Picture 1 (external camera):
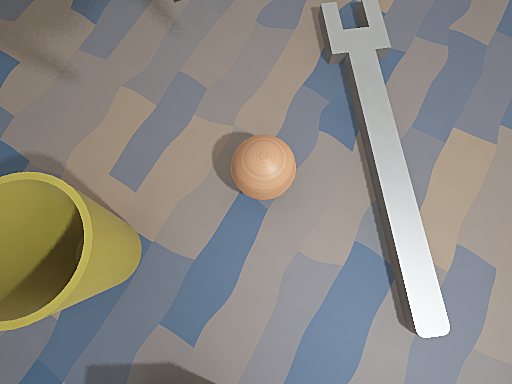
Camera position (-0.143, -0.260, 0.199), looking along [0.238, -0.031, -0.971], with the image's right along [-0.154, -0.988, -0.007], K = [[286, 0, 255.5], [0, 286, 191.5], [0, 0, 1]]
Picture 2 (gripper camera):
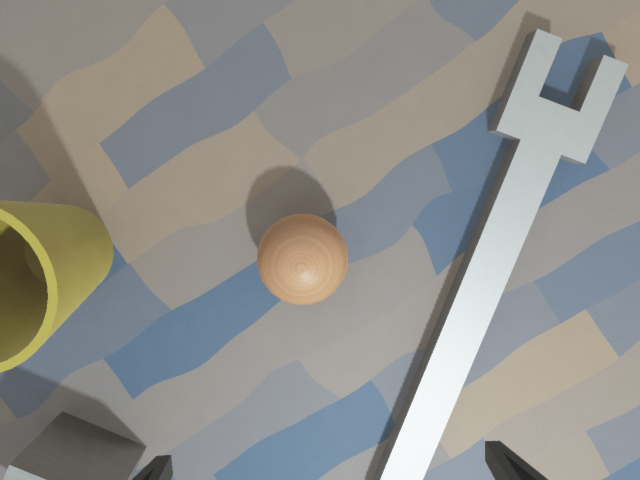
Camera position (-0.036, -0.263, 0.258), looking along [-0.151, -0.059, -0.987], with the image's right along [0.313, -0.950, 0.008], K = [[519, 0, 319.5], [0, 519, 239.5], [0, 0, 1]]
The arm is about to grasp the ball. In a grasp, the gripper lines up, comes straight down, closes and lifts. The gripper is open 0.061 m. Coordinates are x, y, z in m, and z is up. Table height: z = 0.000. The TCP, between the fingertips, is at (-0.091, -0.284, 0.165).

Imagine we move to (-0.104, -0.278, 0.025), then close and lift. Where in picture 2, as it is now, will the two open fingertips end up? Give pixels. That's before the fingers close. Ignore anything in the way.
(233, 308) and (364, 302)

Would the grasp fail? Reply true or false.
true
